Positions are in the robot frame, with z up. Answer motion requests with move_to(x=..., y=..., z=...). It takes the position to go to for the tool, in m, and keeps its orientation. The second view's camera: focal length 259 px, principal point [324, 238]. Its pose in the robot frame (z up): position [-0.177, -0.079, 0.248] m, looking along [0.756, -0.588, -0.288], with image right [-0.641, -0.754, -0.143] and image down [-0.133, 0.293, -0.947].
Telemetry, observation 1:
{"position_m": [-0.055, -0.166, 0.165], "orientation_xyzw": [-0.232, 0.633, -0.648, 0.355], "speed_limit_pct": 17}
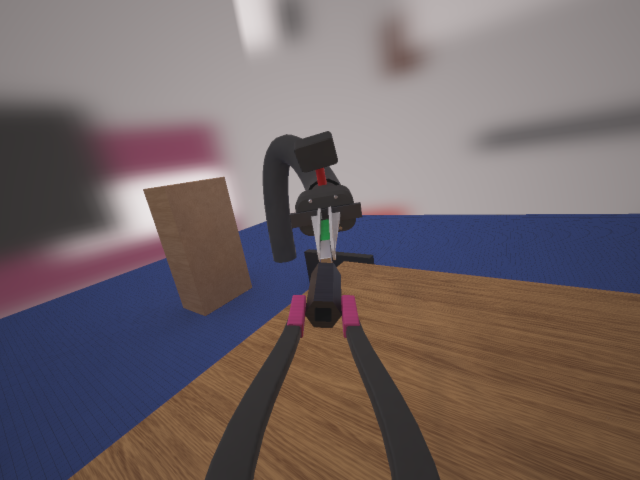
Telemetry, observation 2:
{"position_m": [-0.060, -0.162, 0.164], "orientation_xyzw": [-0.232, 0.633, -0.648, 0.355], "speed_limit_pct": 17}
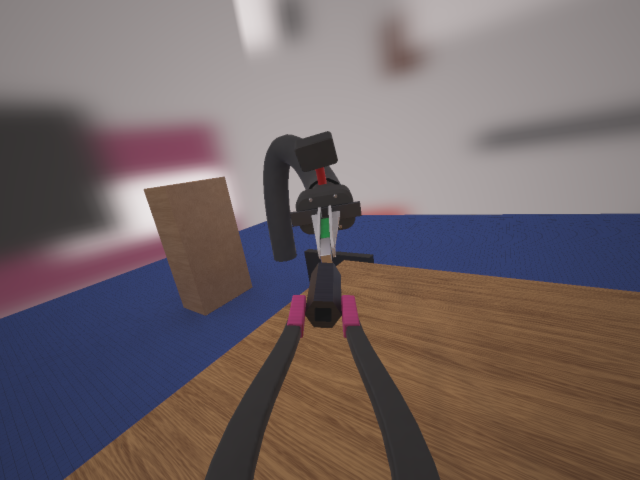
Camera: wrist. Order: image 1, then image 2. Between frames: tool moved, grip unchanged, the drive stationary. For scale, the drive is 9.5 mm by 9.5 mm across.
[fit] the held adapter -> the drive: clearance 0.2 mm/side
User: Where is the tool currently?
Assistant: [-0.060, -0.162, 0.164]
